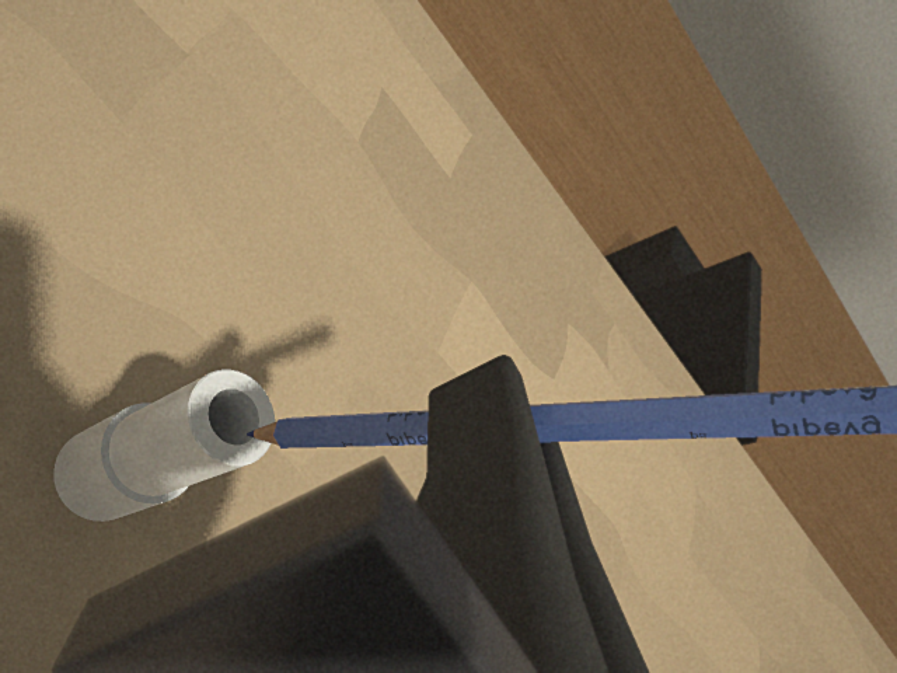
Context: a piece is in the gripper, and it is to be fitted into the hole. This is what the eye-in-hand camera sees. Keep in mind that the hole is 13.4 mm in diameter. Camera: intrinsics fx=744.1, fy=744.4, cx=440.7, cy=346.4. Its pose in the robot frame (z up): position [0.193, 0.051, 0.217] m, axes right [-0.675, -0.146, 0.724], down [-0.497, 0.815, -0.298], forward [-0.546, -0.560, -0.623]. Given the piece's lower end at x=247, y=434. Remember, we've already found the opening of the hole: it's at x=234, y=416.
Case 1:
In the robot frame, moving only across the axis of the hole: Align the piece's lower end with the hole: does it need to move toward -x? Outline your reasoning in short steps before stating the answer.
Move toward the bottom of the picture ≈ -4.9 mm, along [-0.72, 0.69, 0.00]
Move away from the viewer ≈ 3.7 mm, along [-0.69, -0.72, 0.00]
x: -4.9 × -0.72 + 3.7 × -0.69 = 1.0 mm
Final answer: No
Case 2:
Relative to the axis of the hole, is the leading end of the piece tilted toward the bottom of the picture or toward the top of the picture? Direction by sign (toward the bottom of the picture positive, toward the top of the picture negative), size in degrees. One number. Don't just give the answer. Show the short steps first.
Leading end at x=247, y=434
50 mm back along its center line: x=437, y=426
If it were straight, that would be at x=403, y=372
The difference has a component of 65.3 px toward the bottom of the picture
At about 5.43 px/mm, that's 65.3 / 5.43 = 12.0 mm
Its back end leans asin(12.0 / 50) = 14° that way, so its leading end points toward the top of the picture
Final answer: -14
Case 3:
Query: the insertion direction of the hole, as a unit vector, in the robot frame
[0.00, 0.00, -1.00]
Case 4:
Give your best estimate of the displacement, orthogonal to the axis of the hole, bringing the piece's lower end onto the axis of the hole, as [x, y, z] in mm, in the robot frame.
[1.0, -6.1, 0.0]
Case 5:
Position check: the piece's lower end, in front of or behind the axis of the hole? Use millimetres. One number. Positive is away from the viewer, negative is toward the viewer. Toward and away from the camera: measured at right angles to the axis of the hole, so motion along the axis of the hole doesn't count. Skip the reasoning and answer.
-3.7
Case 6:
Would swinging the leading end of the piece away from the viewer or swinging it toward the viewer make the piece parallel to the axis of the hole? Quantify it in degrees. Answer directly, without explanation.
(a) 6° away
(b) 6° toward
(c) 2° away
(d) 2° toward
a
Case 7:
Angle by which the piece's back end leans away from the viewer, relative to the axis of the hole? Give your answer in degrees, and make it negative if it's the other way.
6
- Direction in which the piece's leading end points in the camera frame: [-0.85, 0.09, 0.53]
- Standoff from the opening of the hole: 7.3 mm
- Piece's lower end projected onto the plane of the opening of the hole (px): x=229, y=441
